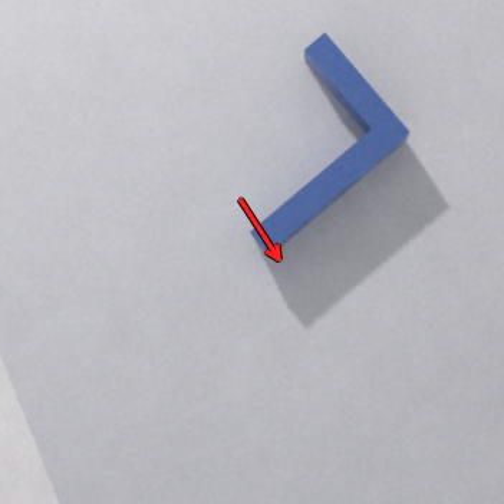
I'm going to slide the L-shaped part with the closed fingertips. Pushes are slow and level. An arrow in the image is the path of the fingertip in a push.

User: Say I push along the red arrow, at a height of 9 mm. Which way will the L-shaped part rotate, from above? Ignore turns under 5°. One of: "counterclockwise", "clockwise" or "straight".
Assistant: counterclockwise
